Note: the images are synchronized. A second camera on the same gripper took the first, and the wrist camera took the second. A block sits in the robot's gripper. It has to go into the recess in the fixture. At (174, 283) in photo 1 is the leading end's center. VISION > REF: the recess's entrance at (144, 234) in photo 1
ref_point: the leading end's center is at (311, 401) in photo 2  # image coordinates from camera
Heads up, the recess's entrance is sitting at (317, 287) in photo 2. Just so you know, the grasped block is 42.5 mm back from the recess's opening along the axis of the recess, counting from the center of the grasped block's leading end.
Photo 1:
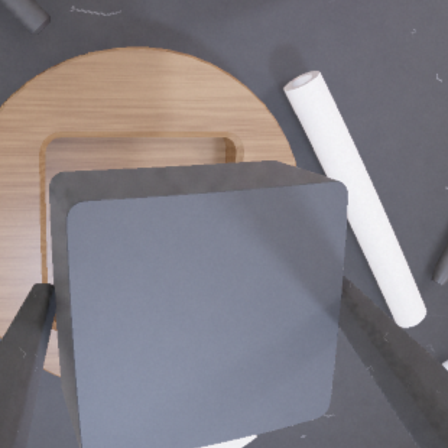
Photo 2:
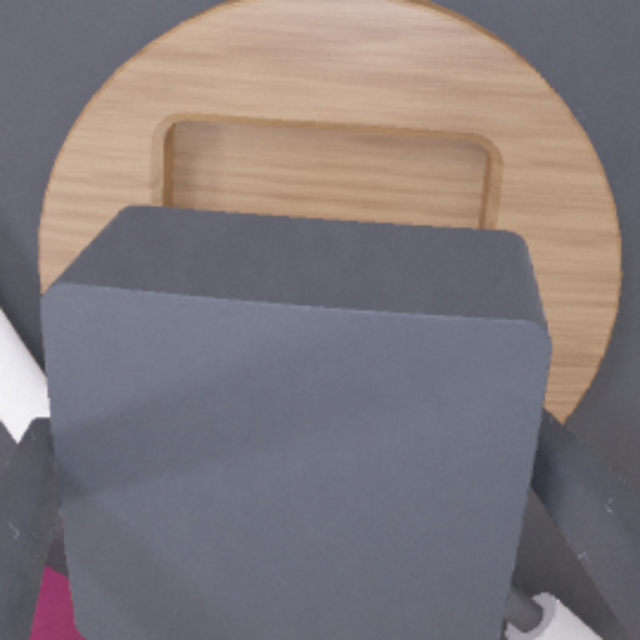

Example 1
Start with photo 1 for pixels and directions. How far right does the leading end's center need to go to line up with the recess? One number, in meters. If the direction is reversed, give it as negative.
0.002
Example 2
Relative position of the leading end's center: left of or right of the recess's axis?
Left
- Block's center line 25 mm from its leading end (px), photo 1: (211, 324)
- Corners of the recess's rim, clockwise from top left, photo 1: (45, 138), (238, 137), (230, 313), (50, 327)
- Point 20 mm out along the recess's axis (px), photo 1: (160, 253)
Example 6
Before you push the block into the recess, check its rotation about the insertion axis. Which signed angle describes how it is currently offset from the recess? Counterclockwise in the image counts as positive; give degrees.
+2°
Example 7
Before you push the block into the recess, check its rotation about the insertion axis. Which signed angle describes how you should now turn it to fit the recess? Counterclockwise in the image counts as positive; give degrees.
-2°
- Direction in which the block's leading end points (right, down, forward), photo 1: [-0.33, -0.06, 0.94]
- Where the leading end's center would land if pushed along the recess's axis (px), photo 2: (328, 287)
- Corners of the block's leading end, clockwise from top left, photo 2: (113, 201), (531, 230), (483, 564), (131, 528)
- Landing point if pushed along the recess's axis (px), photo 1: (137, 235)
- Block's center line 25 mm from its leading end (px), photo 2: (286, 499)
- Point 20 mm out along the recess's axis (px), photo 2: (308, 334)
